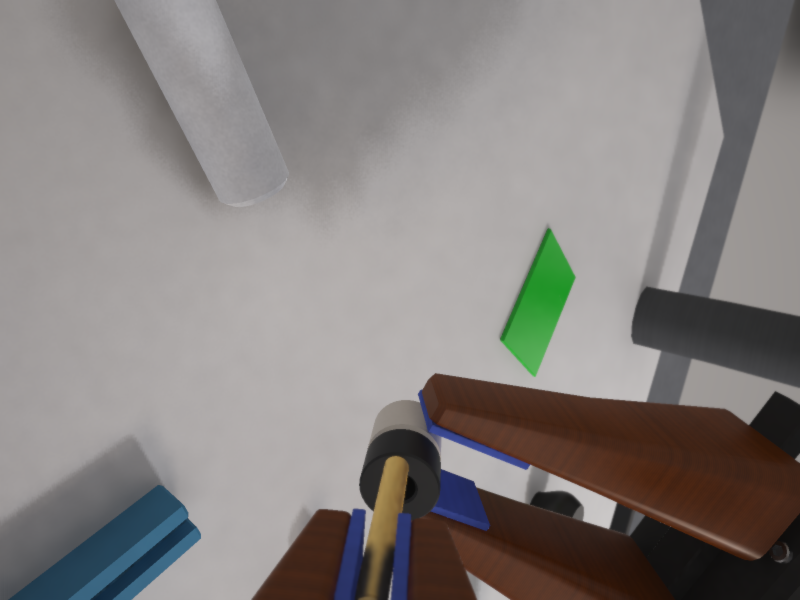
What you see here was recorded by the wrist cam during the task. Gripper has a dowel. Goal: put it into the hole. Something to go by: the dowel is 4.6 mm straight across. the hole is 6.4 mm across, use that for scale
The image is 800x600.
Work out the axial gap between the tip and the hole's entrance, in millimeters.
3
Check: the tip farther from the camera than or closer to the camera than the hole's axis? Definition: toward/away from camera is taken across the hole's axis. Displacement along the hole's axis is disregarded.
closer
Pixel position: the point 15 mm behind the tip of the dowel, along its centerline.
x=386, y=520
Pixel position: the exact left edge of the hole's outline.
x=383, y=486
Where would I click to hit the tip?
x=396, y=466
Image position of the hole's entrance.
x=399, y=488
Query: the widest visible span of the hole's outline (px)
32
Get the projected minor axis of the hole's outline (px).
27
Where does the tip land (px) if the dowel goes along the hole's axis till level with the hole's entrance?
x=398, y=456
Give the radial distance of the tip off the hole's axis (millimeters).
7
